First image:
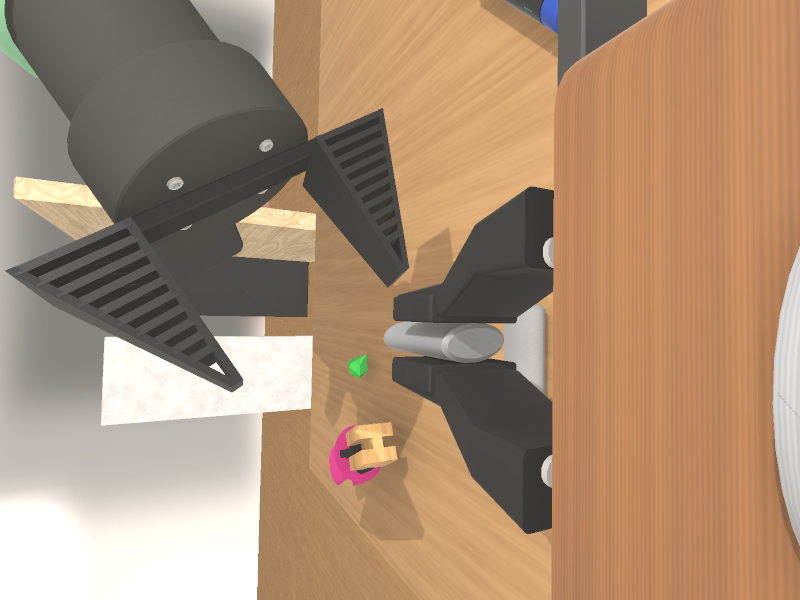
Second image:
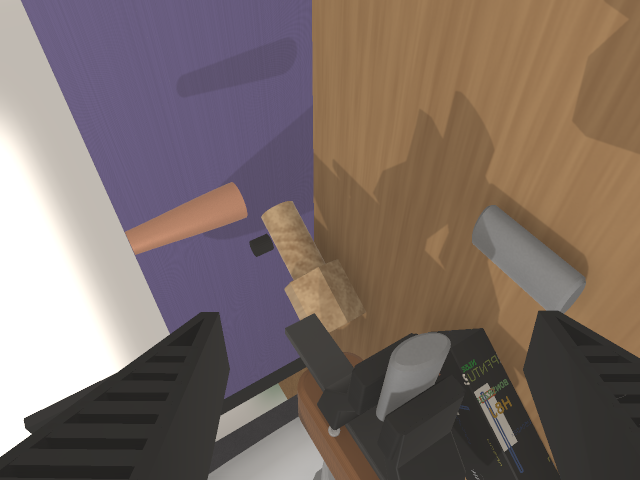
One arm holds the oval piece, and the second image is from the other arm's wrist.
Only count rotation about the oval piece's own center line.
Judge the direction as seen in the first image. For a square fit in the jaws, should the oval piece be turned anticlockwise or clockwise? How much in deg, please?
clockwise, 5°
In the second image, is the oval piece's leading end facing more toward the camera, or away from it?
toward
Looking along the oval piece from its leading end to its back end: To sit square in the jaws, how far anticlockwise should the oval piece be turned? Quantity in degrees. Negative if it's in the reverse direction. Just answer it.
+5
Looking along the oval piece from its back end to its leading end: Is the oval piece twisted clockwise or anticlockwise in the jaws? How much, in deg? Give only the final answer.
anticlockwise, 5°
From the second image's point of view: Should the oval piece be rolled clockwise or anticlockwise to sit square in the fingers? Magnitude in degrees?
anticlockwise, 5°
